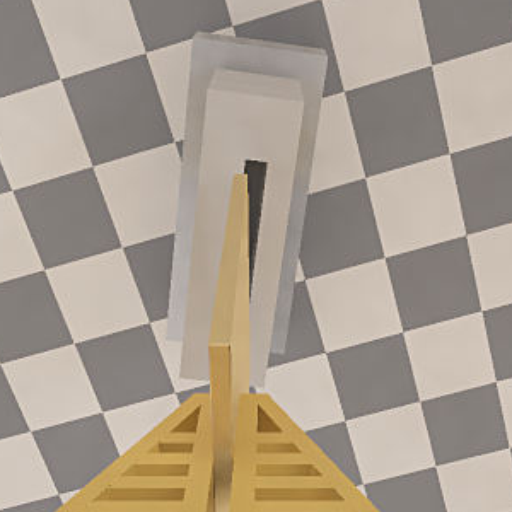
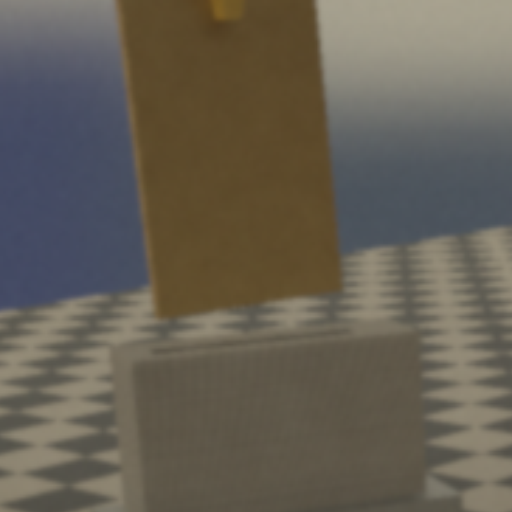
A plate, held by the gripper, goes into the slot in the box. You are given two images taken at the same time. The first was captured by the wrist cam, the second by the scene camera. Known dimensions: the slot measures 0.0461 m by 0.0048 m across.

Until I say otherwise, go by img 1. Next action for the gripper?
Swing the plate's back end 2° to the near side, pivoting on its tip. Twist it 8° clockwise, as seen from its back end. Then guide it straight in.
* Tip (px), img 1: (242, 275)
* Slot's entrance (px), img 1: (243, 264)
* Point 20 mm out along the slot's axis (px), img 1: (241, 293)
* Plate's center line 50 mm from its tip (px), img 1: (233, 377)
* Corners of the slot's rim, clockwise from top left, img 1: (245, 159), (267, 162), (242, 360), (221, 357)
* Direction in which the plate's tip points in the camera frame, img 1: [0.00, -0.47, 0.88]
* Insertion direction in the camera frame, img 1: [-0.01, -0.43, 0.90]
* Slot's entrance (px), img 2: (254, 341)
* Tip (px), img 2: (251, 304)
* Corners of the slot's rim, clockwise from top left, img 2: (148, 350), (348, 329), (355, 332), (154, 353)
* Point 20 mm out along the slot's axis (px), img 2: (247, 250)
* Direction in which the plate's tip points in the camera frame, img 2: [0.06, 0.95, 0.31]
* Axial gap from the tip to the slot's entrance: 8.1 mm
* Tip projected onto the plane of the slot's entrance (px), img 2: (254, 341)
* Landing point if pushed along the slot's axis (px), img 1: (243, 264)
